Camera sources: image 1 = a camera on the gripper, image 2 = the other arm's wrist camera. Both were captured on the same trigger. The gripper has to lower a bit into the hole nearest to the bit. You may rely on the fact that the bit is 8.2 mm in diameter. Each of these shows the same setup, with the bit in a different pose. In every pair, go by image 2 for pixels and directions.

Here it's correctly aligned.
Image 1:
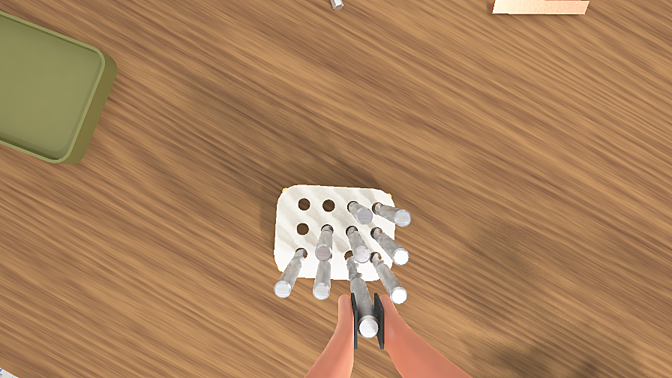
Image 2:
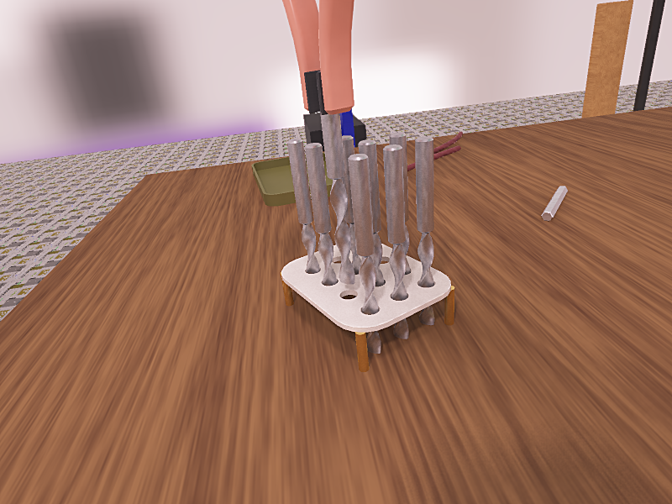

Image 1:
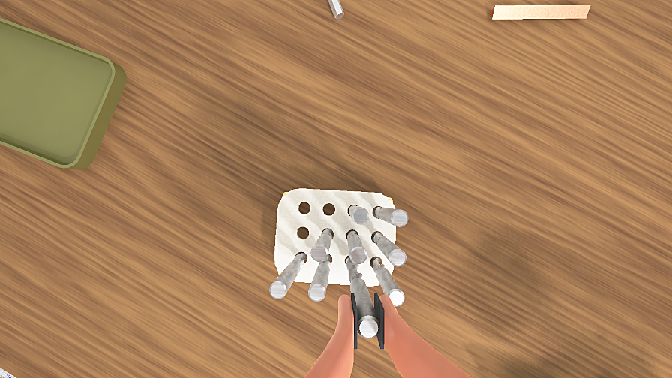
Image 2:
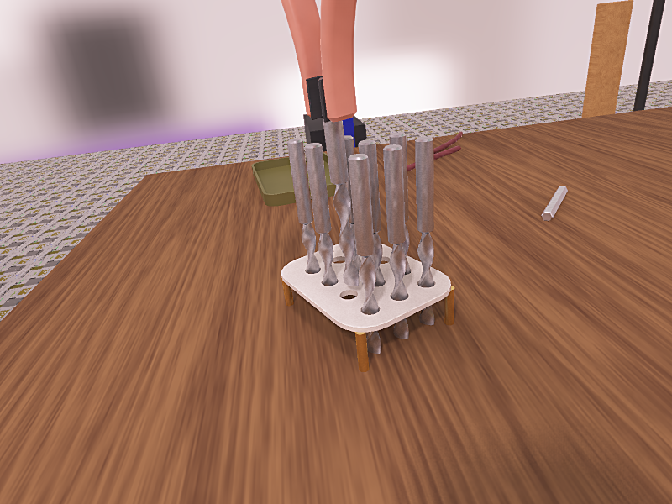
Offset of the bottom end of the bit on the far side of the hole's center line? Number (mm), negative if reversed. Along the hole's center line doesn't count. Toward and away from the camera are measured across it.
1.5
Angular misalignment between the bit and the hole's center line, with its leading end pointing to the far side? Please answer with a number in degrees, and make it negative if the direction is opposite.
2.6
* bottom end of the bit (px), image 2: x=351, y=283
